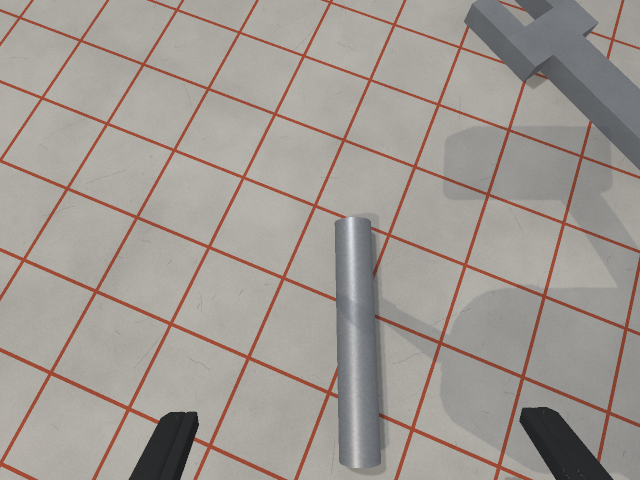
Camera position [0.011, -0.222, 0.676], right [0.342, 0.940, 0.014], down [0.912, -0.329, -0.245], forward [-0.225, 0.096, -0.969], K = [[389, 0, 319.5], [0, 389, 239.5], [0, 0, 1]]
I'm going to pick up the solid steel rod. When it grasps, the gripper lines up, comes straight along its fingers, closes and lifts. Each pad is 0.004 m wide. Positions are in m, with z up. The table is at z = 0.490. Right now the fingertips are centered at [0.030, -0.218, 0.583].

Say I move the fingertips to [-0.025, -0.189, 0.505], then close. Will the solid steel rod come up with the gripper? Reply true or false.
false

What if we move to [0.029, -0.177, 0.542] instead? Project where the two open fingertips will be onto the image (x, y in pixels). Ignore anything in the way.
[352, 342] and [564, 340]

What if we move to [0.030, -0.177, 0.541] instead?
[353, 346] and [563, 344]
